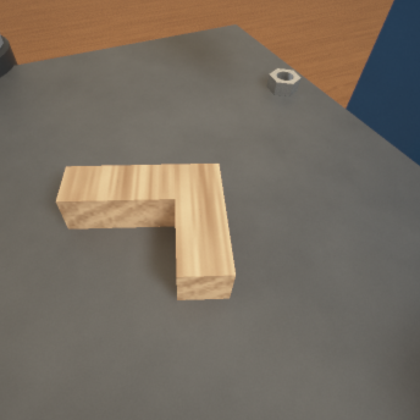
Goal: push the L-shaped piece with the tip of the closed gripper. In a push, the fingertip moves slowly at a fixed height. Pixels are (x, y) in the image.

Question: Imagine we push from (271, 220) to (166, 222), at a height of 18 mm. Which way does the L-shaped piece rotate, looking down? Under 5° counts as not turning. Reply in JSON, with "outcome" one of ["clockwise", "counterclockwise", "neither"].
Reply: {"outcome": "clockwise"}
